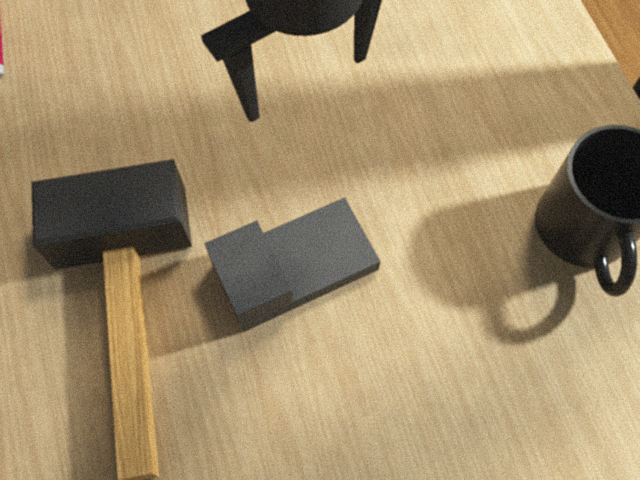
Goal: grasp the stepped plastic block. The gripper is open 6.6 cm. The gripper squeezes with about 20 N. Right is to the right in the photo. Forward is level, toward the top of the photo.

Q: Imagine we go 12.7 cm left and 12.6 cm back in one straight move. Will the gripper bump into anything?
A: No.
